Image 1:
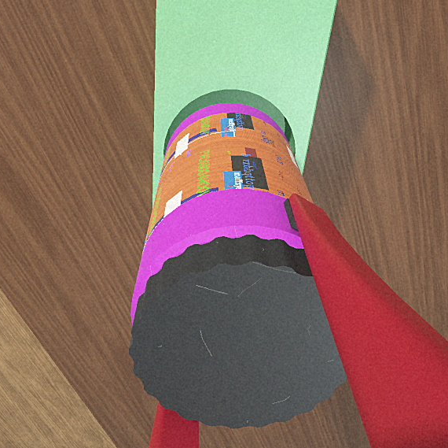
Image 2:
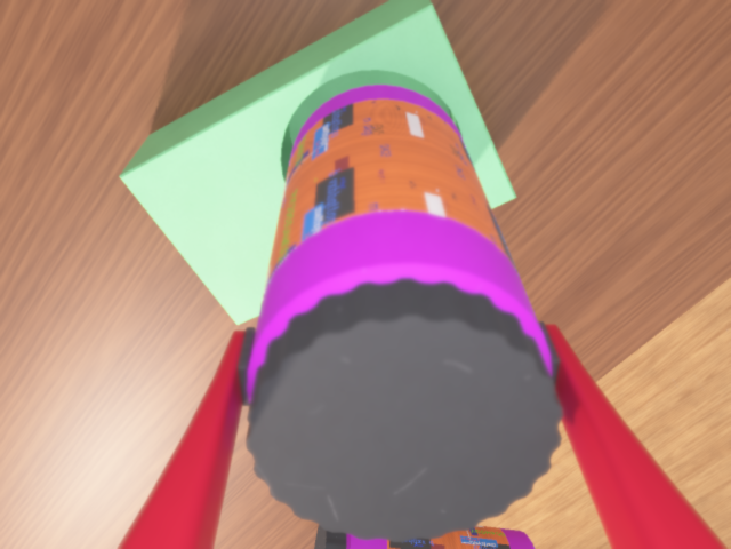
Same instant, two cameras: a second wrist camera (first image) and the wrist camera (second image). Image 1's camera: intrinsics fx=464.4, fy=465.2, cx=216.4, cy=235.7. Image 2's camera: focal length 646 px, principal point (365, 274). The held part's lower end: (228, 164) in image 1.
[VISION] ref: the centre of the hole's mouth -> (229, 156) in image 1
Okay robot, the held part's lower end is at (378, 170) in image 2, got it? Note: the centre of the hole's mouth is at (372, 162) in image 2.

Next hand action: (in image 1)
It's lined up and straight, so push it straight in.
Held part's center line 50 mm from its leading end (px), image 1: (231, 212)
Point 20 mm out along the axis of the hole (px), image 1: (230, 172)
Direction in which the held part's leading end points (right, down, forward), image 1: [-0.01, -0.52, 0.85]
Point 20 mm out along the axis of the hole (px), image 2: (374, 185)
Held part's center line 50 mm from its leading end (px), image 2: (384, 239)
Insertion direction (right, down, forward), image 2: [-0.02, -0.54, 0.84]
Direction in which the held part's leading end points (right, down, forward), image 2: [-0.02, -0.54, 0.84]
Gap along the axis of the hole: 7.5 mm
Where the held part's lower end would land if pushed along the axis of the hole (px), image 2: (377, 162)
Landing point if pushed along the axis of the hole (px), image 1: (227, 159)
